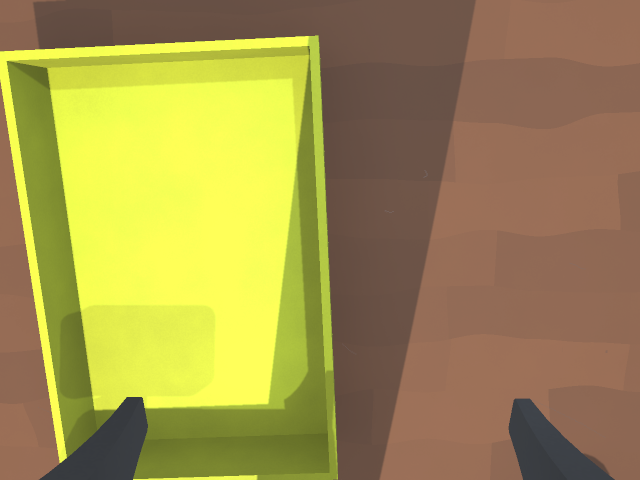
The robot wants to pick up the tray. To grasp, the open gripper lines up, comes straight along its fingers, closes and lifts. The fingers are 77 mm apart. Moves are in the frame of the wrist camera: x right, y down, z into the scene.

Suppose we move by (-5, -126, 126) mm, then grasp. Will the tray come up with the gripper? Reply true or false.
false

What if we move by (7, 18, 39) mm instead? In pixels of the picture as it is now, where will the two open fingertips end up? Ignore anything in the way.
(214, 435) and (491, 437)

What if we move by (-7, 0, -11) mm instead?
(90, 428) and (491, 430)
